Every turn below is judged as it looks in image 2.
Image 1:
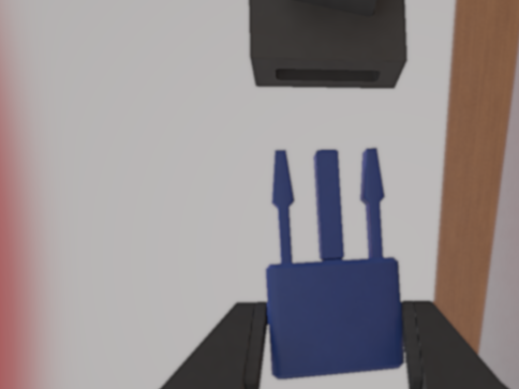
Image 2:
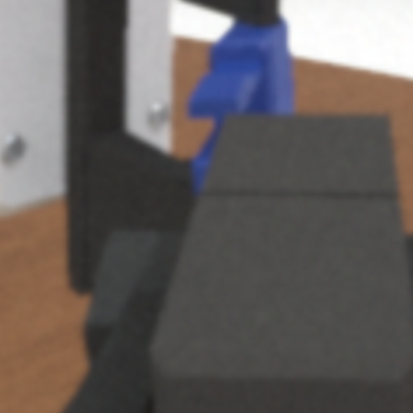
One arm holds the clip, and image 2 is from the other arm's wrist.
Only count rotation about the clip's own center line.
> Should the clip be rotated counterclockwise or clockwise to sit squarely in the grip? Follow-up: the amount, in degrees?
Clockwise, 7.2°
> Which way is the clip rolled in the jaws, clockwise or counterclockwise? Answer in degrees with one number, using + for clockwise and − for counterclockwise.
-7.2
